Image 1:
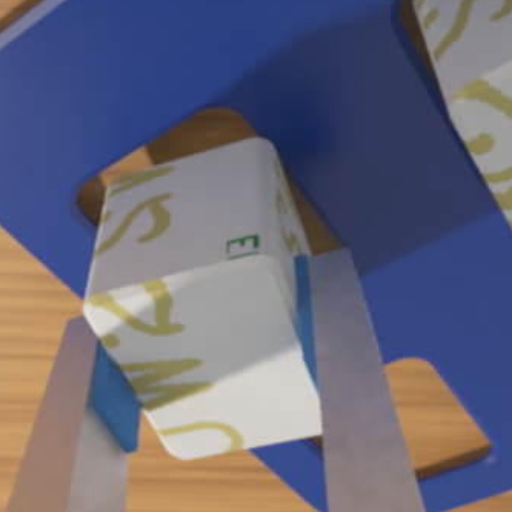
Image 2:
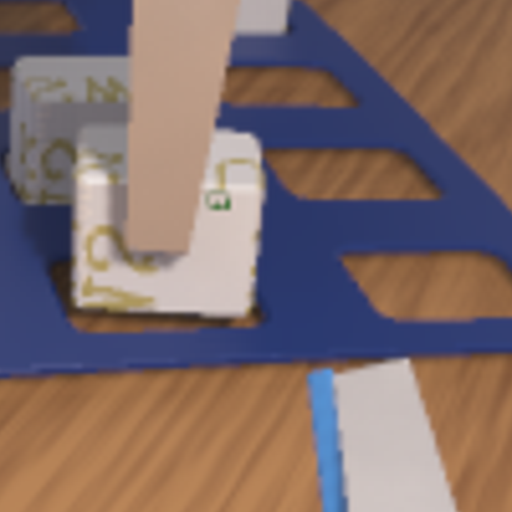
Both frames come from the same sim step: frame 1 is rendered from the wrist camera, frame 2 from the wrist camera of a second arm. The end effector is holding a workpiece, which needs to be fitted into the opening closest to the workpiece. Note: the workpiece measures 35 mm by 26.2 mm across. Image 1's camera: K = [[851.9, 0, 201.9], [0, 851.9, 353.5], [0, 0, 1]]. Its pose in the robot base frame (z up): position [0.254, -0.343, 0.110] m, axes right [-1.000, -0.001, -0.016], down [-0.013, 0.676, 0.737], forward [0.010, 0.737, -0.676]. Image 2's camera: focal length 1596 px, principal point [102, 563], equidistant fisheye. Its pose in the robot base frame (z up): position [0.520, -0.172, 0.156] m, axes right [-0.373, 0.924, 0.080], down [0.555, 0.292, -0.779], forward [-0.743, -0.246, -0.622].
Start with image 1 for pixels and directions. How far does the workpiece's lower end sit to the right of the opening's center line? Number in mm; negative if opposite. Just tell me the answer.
1
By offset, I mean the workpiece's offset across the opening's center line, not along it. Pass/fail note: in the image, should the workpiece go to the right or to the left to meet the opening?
To the left
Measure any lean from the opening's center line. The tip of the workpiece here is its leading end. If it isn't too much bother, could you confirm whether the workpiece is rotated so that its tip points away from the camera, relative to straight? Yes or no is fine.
Yes
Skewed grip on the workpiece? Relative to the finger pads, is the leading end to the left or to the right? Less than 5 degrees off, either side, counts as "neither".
neither
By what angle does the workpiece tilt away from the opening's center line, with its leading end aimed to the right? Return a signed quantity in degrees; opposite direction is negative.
1
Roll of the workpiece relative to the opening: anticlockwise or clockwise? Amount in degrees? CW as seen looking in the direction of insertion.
Clockwise, 15 degrees
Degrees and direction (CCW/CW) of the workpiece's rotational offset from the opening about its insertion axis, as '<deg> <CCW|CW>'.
15 CW
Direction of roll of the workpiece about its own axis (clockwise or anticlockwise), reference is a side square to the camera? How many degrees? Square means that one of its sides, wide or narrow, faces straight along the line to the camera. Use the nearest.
Anticlockwise, 21 degrees
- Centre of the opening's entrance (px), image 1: [216, 237]
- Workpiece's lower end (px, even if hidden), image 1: [222, 245]
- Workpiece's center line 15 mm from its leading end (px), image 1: [219, 308]
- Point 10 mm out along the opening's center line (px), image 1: [216, 279]
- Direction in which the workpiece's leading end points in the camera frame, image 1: [0.04, -0.71, 0.70]
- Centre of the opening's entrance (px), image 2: [155, 287]
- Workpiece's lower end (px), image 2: [161, 282]
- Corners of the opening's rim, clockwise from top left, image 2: [43, 256], [226, 249], [272, 322], [75, 331]
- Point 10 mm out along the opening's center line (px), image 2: [160, 243]
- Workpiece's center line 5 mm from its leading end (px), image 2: [162, 260]
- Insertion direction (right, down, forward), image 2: [-0.08, 0.78, 0.62]
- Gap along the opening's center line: 1 mm
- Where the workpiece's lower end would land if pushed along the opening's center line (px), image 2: [160, 287]
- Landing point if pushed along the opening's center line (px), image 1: [222, 241]
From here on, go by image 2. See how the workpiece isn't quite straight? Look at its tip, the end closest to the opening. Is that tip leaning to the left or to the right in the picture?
Right
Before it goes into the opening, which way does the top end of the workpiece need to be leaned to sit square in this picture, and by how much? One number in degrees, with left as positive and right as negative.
-2°
